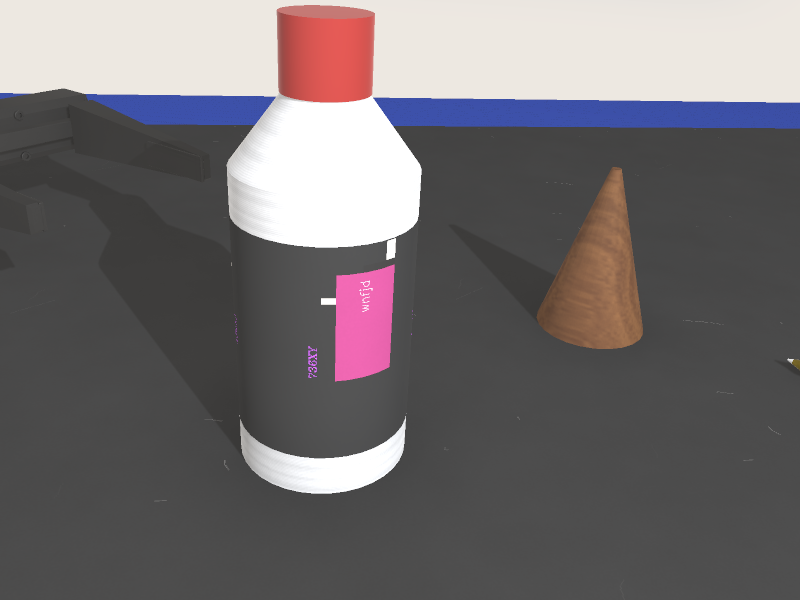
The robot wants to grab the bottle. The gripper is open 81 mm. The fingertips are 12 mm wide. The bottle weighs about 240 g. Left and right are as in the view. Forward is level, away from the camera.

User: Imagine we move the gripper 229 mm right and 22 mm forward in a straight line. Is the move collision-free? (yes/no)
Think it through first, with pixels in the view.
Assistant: Path of the gripper's tip: (130, 191) to (642, 198)
Height above the table: 62 mm to 62 mm
Nothing is in the way.
Answer: yes
